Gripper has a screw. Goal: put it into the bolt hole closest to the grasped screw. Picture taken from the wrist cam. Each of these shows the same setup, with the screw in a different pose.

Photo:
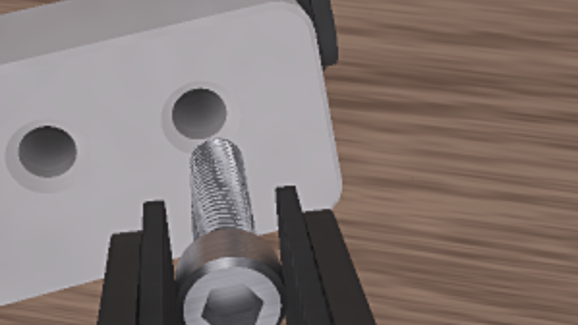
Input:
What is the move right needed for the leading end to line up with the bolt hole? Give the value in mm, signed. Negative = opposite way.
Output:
0.0
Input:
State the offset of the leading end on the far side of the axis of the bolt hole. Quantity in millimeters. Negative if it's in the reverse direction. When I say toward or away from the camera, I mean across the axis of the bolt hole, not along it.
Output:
+2.8
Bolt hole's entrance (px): (201, 118)

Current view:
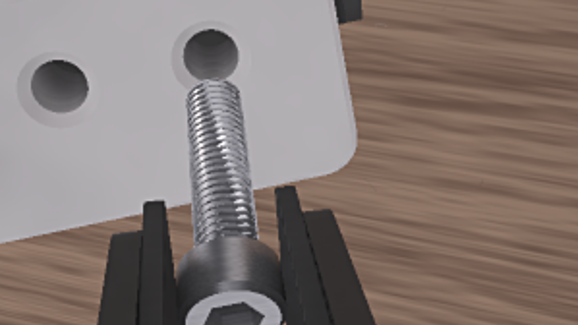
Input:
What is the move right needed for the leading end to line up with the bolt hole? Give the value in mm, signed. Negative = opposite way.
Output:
-0.1
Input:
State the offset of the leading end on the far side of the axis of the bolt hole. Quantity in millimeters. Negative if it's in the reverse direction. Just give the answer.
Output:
+1.5
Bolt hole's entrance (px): (211, 59)
